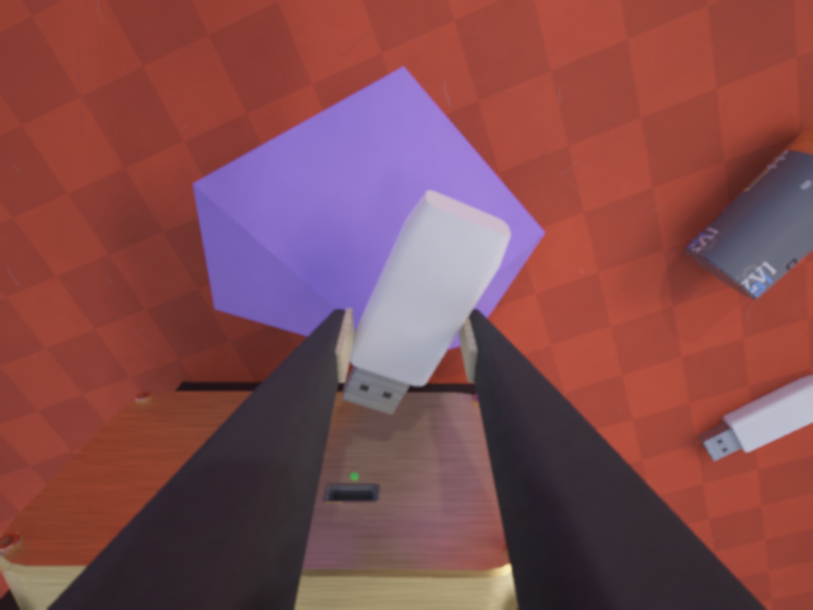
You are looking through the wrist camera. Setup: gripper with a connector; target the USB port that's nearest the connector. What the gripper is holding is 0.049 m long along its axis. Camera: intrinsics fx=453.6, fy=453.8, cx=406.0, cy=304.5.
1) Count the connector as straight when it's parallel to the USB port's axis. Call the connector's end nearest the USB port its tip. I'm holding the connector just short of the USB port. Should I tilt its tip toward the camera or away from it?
Toward the camera.

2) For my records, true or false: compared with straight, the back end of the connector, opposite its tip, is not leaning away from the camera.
True

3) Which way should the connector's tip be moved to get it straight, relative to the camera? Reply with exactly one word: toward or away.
toward

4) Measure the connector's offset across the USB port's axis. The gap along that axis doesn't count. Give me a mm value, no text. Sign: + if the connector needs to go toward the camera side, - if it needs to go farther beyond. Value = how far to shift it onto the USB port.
2.5

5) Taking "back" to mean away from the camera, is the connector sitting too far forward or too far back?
too far back

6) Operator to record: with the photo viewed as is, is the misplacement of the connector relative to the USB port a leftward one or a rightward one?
Rightward

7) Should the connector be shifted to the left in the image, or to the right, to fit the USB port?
It should be shifted to the left.

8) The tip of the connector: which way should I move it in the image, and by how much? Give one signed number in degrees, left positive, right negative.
-21°

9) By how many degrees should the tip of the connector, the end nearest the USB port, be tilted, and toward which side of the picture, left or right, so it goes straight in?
21° to the right

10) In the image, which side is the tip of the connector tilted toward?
Left
